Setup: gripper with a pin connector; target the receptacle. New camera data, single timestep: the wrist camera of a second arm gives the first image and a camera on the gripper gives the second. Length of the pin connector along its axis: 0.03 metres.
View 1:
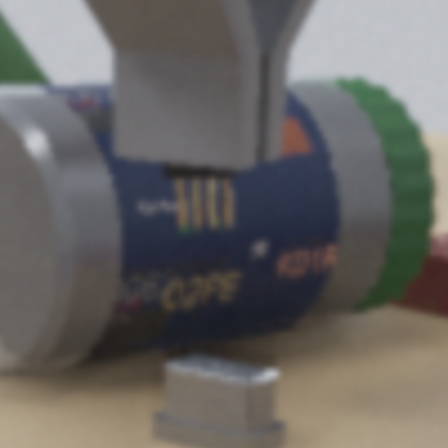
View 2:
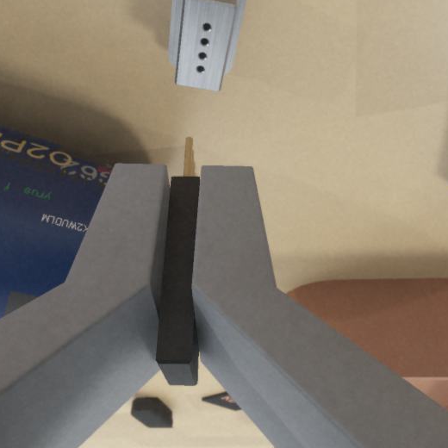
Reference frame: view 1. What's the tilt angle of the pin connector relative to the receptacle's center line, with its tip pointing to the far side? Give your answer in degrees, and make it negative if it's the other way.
-1
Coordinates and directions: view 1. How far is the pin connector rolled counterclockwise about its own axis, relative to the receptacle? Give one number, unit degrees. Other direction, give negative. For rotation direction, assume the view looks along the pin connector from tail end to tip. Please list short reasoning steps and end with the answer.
Across its tip, its midline runs from (180, 226) to (231, 226)
Matched to the receptacle, that would run from (183, 225) to (228, 227)
So it's rolled about 10° counterclockwise
Answer: 10
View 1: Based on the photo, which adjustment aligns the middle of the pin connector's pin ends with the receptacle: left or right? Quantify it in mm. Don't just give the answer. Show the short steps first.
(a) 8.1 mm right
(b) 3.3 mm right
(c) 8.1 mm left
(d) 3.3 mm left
Tip at (205, 226), receptacle at (221, 367)
Gap along the axis ≈ 21.3 mm
Pushed straight in, it lands at (200, 363)
Its miss has a component of 21.1 px left
Scale that way ≈ 6.34 px/mm
Offset = 21.1 / 6.34 = 3.3 mm
Answer: b
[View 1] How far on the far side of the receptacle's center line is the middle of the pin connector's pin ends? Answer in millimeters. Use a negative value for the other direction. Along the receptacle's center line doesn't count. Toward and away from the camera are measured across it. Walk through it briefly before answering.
View 1: tip at (205, 226), receptacle at (221, 367)
View 2: tip at (191, 157), receptacle at (203, 49)
Let g be the gap along the axis, d the offset away from view 1's camera, and s the offset to the right in view 1
s ≈ -3.3 mm
In view 1 it looks 21.2 mm out along the axis: 0.97 g + 0.24 d = 21.2
In view 2 it looks -0.2 mm across the axis (right is positive): -0.86 d - 0.51 s = -0.2
Solving: g = 21.3 mm, d = 2.2 mm
Answer: 2.2
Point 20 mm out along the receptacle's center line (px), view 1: (227, 238)
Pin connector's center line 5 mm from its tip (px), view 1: (203, 193)
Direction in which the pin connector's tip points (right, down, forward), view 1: [0.07, 0.92, 0.39]
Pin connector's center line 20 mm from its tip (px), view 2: (183, 287)
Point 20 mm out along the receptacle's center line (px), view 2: (195, 130)
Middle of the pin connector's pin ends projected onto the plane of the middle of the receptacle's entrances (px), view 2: (199, 70)
